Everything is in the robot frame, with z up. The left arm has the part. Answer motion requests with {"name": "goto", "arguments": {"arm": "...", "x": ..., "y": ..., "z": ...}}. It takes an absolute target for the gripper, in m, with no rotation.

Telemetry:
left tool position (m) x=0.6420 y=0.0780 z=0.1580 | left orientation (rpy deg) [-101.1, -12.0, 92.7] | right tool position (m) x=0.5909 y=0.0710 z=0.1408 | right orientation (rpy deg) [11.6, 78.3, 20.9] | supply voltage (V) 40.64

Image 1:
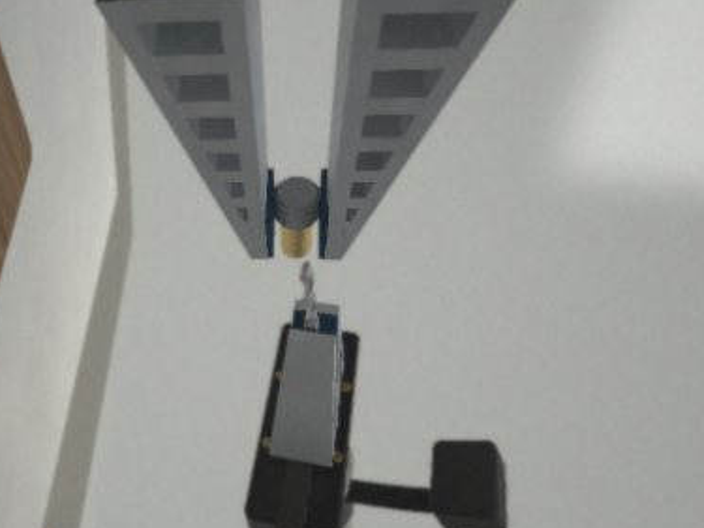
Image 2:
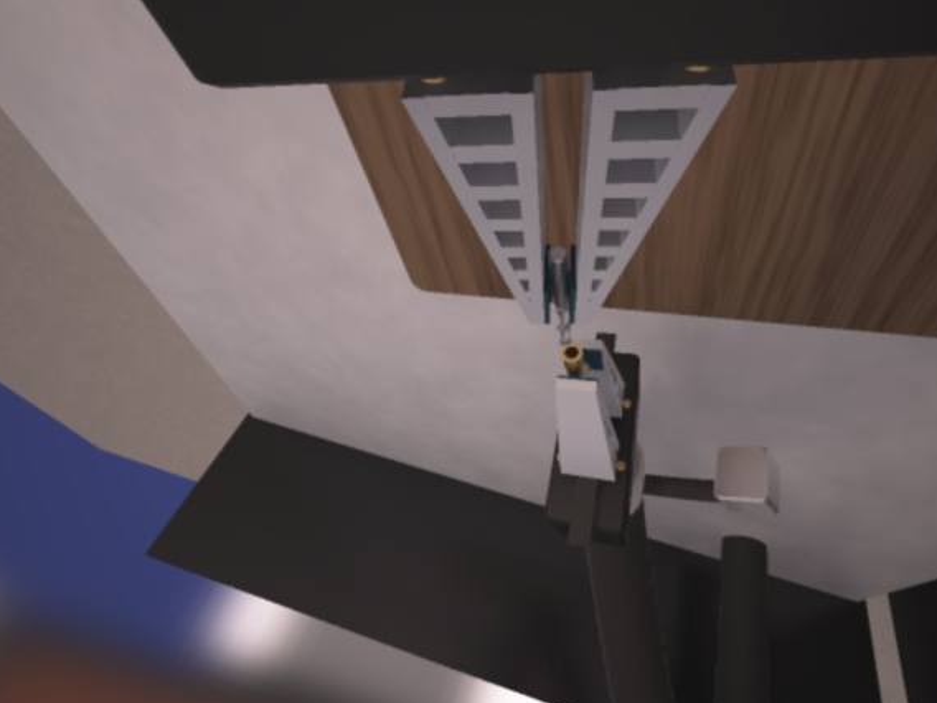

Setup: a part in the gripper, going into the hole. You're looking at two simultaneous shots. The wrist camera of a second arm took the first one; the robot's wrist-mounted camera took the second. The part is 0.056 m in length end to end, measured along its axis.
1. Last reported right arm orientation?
[11.6, 78.3, 20.9]
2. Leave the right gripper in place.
{"name": "goto", "arguments": {"arm": "right", "x": 0.5909, "y": 0.0710, "z": 0.1408}}
